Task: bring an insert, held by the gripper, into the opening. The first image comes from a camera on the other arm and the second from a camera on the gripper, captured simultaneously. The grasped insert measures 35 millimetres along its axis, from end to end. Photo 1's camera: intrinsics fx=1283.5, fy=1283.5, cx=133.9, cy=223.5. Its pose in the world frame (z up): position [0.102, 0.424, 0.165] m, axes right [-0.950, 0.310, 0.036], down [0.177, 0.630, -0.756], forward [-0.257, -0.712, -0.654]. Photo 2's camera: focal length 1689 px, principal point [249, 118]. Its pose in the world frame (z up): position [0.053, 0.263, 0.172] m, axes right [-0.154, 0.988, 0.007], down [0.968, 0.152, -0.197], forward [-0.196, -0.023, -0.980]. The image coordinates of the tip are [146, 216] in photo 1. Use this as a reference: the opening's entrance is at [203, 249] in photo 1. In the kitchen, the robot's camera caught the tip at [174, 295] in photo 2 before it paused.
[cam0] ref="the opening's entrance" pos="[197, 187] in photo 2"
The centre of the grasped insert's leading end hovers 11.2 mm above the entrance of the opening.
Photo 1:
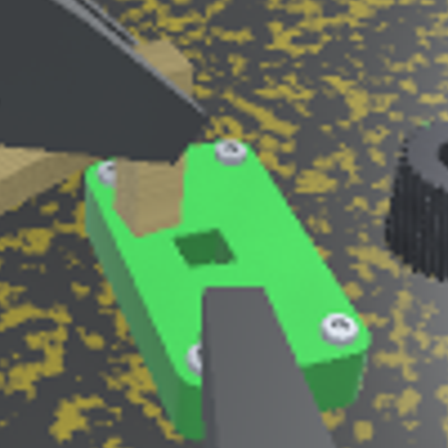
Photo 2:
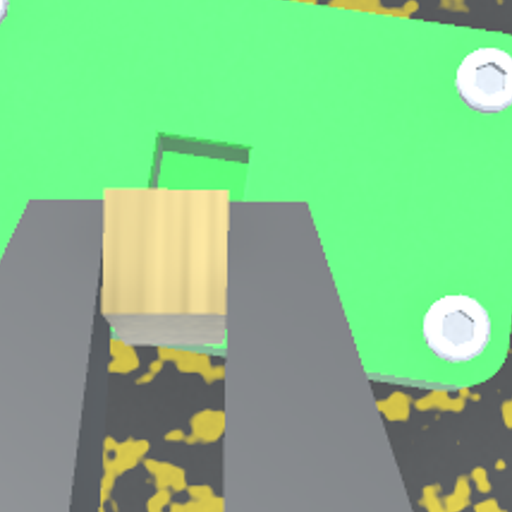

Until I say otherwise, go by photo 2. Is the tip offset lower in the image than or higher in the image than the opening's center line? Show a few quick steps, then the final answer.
Tip at [174, 295], opening at [197, 187]
Gap along the axis ≈ 11.2 mm
Pushed straight in, it lands at [178, 305]
Its miss has a component of 118.4 px toward the bottom of the picture
Scale that way ≈ 9.81 px/mm
Offset = 118.4 / 9.81 = 12.1 mm
Final answer: Lower

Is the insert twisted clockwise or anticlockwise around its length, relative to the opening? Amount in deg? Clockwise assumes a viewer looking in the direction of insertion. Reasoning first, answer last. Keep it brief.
Across its tip, its midline runs from [126, 295] to [223, 295]
Matched to the opening, that would run from [126, 287] to [223, 303]
So it's rolled about 9° anticlockwise
Final answer: 9° anticlockwise

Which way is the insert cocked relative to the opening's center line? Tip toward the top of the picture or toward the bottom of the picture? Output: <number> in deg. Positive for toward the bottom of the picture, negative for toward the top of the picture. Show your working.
Tip at [174, 295]
30 mm back along its center line: [167, 258]
If it were straight, that would be at [161, 258]
The difference has a component of 0.6 px toward the bottom of the picture
At about 12.96 px/mm, that's 0.6 / 12.96 = 0.0 mm
Its back end leans asin(0.0 / 30) = 0° that way
Final answer: 0
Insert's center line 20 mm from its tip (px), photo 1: [151, 130]
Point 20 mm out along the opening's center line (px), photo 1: [211, 167]
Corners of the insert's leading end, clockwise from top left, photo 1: [112, 207], [157, 194], [180, 224], [135, 238]
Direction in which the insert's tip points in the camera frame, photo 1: [-0.04, 0.75, 0.66]
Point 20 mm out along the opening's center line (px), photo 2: [193, 152]
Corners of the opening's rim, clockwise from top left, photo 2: [159, 135], [250, 149], [236, 240], [144, 226]
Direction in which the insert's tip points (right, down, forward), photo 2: [-0.02, 0.20, 0.98]
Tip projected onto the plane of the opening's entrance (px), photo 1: [143, 260]

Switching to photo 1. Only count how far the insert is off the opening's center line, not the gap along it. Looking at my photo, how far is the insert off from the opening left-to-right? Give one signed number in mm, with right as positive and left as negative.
-11.3 mm

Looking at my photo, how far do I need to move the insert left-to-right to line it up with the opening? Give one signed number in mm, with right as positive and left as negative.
+11.3 mm
